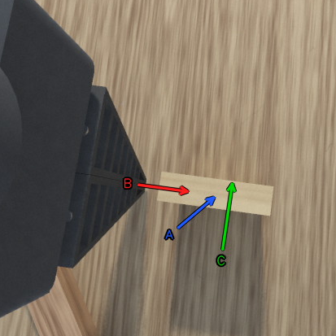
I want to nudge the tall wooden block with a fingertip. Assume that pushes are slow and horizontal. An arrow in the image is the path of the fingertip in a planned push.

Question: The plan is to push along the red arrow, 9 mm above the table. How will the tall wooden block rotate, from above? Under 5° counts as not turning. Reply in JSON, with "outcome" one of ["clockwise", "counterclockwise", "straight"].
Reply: {"outcome": "straight"}

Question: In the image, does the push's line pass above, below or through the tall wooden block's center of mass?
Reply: Through it

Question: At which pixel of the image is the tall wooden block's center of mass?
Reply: [218, 194]

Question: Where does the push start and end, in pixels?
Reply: From [138, 184] to [187, 191]
